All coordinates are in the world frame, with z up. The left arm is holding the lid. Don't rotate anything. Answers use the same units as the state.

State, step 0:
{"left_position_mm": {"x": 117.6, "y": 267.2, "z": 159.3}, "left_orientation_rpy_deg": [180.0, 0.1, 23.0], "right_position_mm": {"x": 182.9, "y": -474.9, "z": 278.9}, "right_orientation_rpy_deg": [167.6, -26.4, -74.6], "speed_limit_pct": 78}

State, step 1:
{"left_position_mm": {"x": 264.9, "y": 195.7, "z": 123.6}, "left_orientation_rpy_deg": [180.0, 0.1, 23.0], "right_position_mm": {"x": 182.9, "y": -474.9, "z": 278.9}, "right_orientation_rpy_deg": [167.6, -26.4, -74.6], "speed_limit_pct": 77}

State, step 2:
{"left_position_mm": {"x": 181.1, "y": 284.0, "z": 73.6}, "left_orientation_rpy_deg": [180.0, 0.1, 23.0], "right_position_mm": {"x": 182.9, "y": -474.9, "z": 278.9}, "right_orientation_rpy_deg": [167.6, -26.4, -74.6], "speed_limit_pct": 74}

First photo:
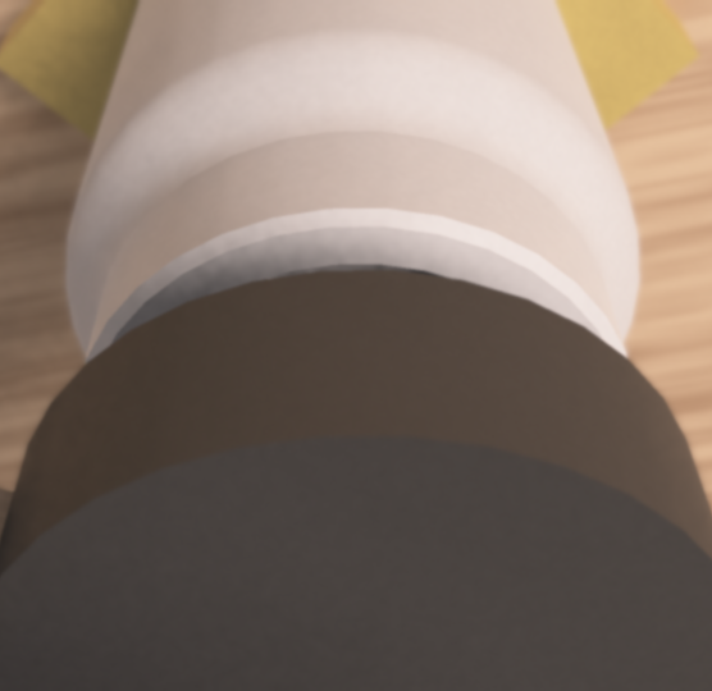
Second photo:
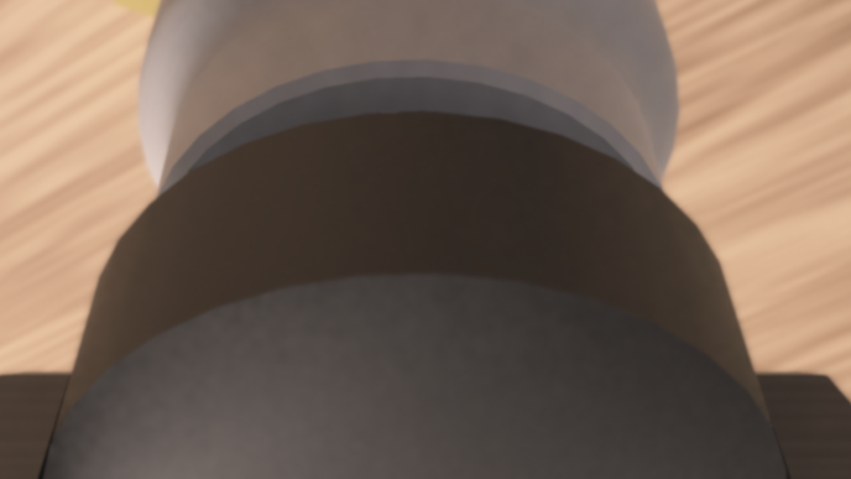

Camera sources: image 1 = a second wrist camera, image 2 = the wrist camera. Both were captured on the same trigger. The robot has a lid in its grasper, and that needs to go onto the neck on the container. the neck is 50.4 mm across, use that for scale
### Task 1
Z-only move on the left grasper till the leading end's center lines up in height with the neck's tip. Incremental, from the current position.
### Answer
{"x": 0.0, "y": 0.0, "z": -10.2}

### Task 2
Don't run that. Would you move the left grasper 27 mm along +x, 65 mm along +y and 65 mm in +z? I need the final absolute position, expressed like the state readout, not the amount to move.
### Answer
{"x": 208.1, "y": 349.0, "z": 138.6}

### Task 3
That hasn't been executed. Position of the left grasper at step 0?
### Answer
{"x": 117.6, "y": 267.2, "z": 159.3}
